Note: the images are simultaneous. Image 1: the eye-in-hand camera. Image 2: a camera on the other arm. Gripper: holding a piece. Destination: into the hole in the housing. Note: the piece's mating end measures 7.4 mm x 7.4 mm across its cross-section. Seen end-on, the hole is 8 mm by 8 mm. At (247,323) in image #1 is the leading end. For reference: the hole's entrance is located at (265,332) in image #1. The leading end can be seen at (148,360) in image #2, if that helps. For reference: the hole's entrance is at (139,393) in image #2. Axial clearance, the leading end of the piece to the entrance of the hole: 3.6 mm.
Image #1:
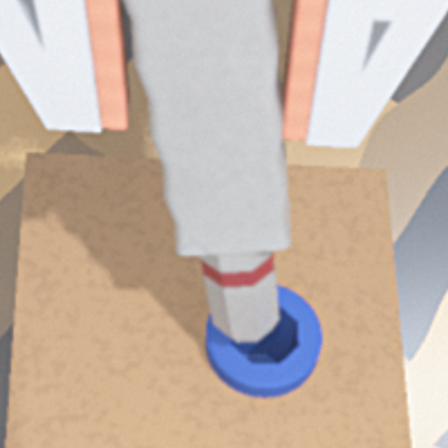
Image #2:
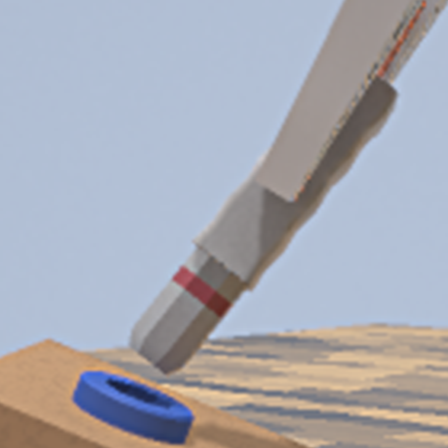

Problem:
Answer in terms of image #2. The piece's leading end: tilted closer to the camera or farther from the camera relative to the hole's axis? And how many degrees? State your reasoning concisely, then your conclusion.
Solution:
If it were straight, the piece would be seen about 81° from end-on
It's seen about 88° from end-on
Its tail end leans 88 - 81 = 7° farther from the camera, so its leading end points closer to the camera
Final answer: closer, 7°
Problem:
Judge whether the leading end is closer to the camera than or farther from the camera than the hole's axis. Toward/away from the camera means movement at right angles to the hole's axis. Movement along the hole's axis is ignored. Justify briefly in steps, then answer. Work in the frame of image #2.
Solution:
Image #2: leading end at (148,360), hole at (139,393)
Image #1: leading end at (247,323), hole at (265,332)
Let g be the gap along the axis, d the offset away from image #2's camera, and s the offset to the right in image #2
s ≈ -0.5 mm
In image #2 it looks 4.0 mm out along the axis: 0.98 g + 0.18 d = 4.0
In image #1 it looks -2.2 mm across the axis (right is positive): -0.95 d - 0.32 s = -2.2
Solving: g = 3.6 mm, d = 2.5 mm
Final answer: farther
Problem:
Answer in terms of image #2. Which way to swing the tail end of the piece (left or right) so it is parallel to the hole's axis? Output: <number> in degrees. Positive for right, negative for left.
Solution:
-17
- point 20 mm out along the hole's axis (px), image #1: (284,235)
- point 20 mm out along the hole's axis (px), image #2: (203,234)
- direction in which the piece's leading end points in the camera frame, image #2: [-0.62, 0.78, -0.04]
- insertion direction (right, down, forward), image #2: [-0.38, 0.92, 0.12]
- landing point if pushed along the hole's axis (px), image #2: (137,388)
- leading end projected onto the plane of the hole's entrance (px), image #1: (245,337)
